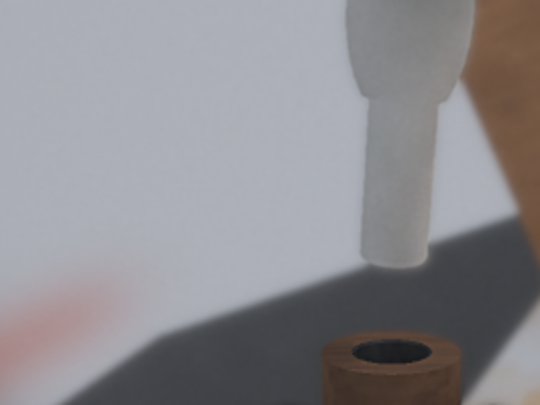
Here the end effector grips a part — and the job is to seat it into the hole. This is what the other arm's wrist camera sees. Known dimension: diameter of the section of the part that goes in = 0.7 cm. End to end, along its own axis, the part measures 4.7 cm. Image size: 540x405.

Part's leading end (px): (393, 257)
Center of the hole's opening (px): (391, 351)
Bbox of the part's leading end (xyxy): [359, 246, 427, 269]
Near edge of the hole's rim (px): (391, 363)
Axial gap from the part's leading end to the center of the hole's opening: 10.7 mm
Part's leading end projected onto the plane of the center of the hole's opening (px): (392, 358)
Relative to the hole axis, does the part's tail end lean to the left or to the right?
Right
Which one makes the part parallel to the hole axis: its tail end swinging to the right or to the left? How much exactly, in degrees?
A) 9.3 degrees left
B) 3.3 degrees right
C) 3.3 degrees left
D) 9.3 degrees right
C
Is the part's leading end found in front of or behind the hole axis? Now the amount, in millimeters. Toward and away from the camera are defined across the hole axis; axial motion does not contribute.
In front, 2.4 mm
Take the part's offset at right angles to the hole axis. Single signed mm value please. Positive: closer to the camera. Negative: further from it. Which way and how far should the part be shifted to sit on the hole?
-2.4
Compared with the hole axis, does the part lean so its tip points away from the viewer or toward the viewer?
Away
